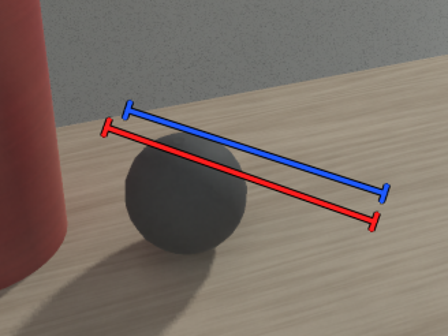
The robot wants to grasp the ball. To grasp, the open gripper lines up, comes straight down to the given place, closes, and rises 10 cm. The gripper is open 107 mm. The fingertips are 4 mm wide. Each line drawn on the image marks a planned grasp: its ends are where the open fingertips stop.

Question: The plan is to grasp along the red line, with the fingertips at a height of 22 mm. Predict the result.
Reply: It slips out as the fingers close.
